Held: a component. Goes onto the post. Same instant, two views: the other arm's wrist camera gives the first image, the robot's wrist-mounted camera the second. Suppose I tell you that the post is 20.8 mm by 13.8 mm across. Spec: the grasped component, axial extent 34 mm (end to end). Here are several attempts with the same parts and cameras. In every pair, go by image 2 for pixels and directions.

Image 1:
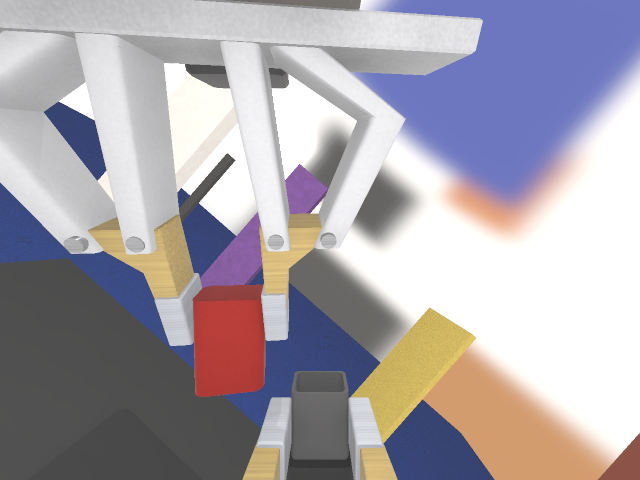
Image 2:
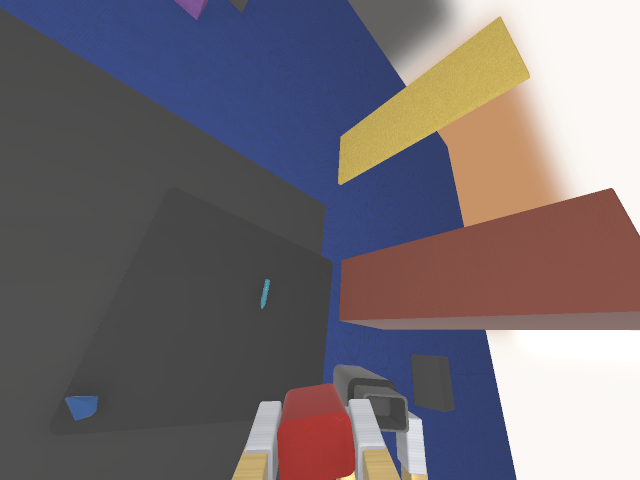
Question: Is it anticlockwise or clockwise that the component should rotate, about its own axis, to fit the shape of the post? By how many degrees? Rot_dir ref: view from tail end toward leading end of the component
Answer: 11° clockwise
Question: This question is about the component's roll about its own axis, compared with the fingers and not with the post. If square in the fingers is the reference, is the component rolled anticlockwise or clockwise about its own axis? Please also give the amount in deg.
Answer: 6° anticlockwise
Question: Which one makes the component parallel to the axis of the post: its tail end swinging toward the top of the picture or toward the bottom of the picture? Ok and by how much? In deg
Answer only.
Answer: 6° up
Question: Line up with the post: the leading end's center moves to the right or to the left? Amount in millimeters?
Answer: 33.4 mm right
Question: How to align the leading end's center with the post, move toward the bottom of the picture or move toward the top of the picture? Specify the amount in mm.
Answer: 2.5 mm down
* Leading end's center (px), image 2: (312, 407)

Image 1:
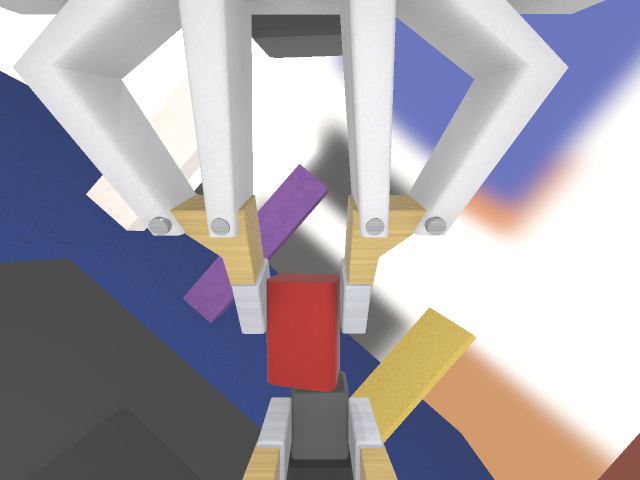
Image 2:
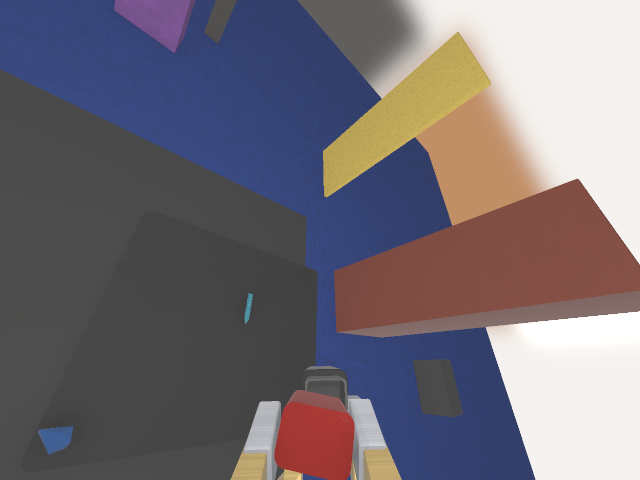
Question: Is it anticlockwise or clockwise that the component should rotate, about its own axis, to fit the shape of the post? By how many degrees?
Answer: 11° anticlockwise
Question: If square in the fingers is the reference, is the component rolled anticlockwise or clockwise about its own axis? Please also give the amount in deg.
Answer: 11° clockwise
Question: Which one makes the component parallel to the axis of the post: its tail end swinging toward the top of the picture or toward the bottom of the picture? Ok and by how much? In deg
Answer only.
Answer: 0°
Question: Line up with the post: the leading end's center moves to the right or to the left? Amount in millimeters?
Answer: 5.3 mm right
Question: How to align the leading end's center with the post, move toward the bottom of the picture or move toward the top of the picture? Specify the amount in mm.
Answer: 6.9 mm up
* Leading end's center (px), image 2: (315, 415)

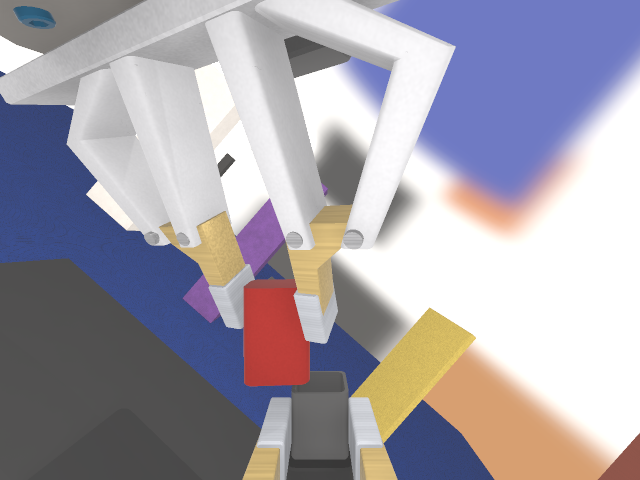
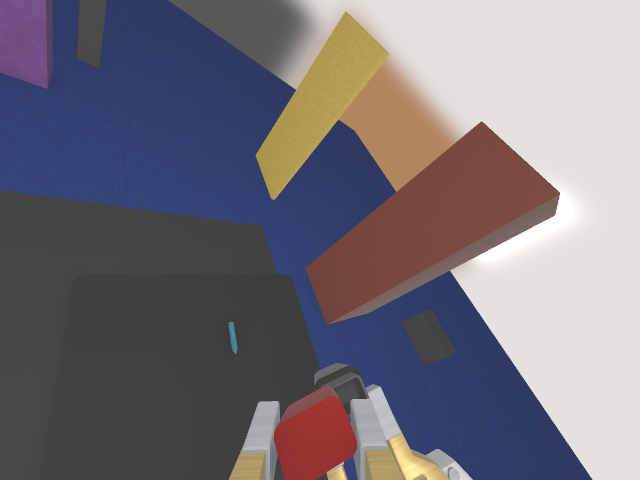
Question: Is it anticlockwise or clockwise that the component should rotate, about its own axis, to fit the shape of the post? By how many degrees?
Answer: 3° clockwise
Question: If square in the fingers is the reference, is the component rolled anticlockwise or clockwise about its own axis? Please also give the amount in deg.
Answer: 23° anticlockwise
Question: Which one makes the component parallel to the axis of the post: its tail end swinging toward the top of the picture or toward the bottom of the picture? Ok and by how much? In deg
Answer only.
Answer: 0°
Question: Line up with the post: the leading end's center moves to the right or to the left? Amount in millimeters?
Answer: 14.6 mm right
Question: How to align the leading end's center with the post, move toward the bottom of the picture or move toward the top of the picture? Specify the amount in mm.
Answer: 5.9 mm up
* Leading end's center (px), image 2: (315, 415)

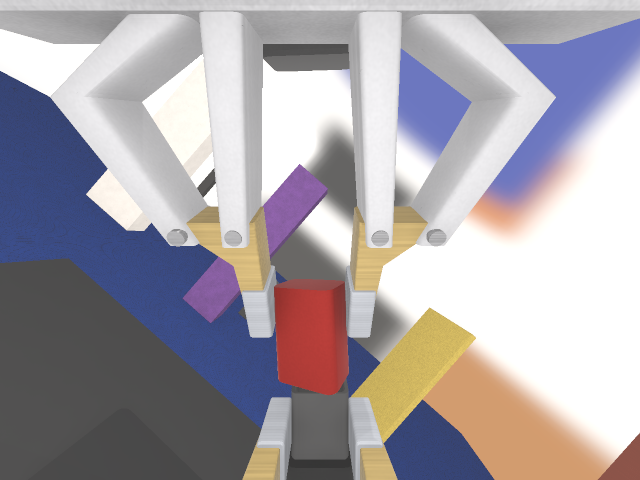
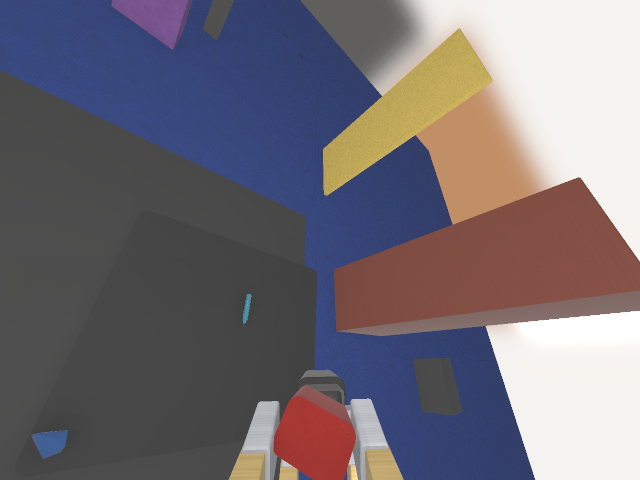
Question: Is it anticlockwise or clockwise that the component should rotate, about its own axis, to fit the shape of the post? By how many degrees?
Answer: 26° anticlockwise
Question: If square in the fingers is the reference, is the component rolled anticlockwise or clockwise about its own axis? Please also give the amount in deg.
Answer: 26° clockwise
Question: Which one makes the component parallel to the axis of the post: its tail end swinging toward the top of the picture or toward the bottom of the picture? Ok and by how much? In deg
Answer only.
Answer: 0°
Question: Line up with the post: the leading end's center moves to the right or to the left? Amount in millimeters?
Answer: 2.2 mm right
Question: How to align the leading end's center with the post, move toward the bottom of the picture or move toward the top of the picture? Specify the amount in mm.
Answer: 2.8 mm up
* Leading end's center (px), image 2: (317, 415)

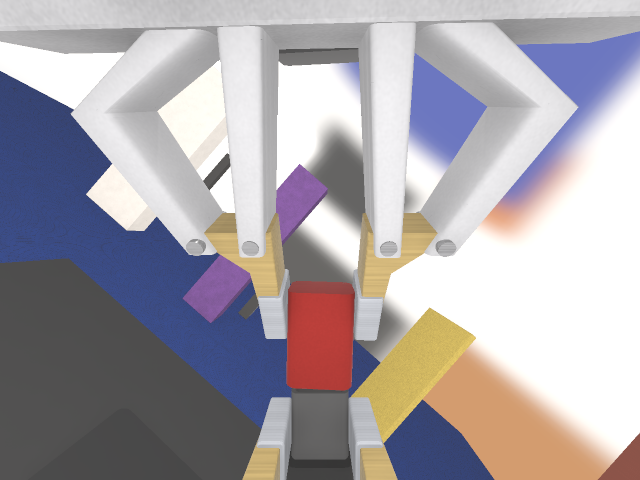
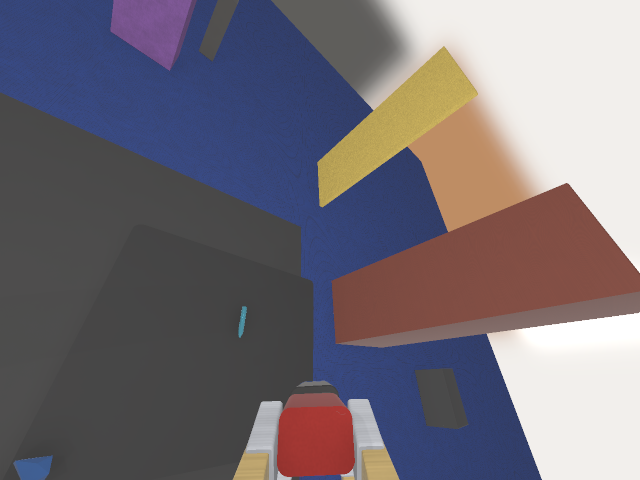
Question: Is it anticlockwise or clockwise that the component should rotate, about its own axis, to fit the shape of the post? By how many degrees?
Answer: 2° anticlockwise
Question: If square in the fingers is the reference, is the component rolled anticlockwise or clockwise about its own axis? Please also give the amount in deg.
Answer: 0°
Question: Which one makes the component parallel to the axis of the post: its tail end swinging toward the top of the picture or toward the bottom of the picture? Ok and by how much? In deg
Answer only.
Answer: 3° up
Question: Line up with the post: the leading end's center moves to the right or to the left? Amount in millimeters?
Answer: 0.3 mm right
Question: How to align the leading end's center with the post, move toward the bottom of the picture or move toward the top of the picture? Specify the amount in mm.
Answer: 0.0 mm
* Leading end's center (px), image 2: (313, 415)
